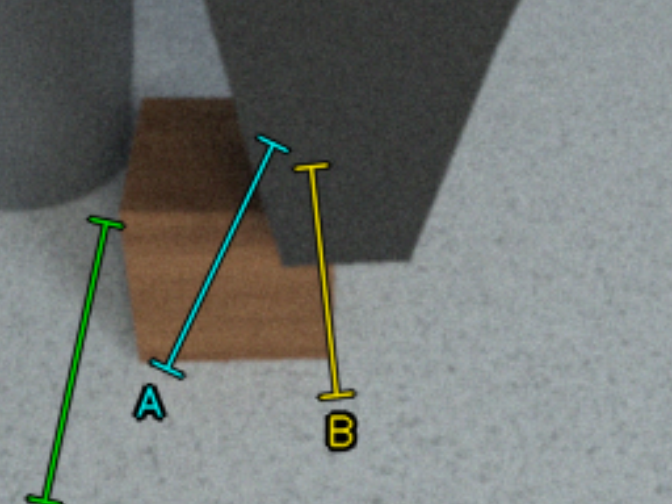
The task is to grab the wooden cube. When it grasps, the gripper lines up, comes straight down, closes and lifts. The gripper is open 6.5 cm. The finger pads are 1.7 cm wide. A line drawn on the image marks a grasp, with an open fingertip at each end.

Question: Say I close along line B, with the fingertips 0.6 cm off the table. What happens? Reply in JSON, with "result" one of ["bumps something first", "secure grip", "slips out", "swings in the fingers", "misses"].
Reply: {"result": "secure grip"}
